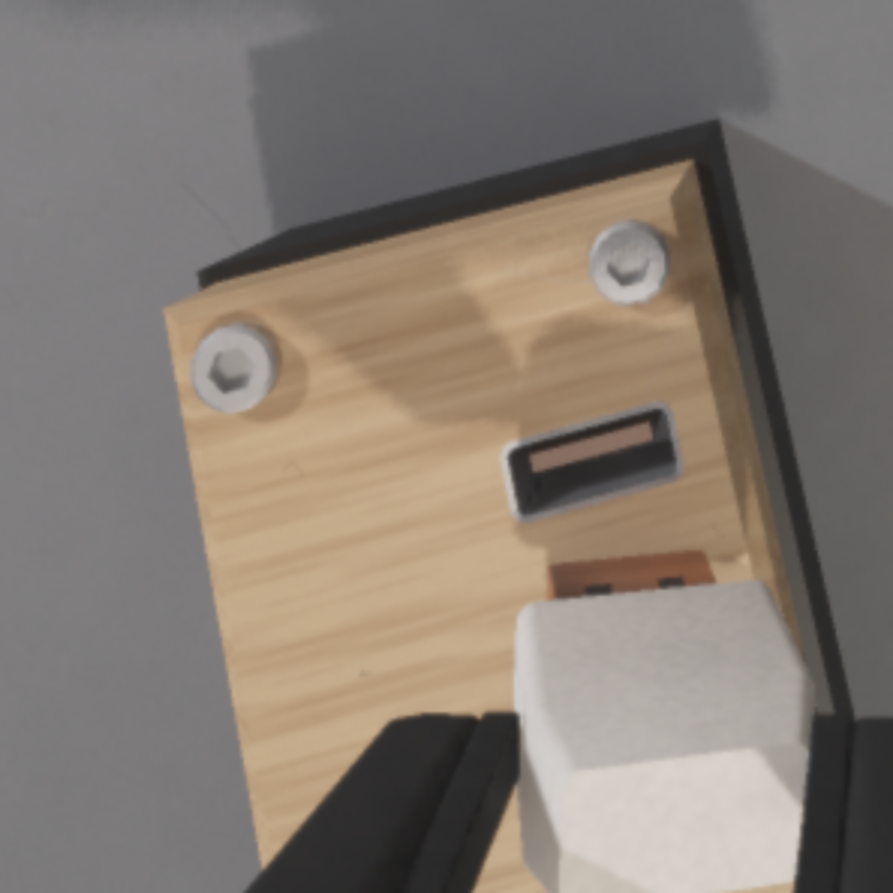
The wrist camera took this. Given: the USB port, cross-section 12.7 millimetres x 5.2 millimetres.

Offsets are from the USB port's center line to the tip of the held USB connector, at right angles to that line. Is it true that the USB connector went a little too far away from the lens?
Yes
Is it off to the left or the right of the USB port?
right
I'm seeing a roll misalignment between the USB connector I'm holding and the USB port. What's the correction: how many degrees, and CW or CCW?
14° CCW
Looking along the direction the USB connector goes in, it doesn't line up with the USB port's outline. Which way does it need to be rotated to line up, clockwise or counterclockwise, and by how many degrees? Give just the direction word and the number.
counterclockwise 14
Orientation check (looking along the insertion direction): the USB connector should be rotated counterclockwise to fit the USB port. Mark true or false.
True
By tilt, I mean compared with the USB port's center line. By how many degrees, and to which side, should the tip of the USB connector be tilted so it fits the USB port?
13° to the right
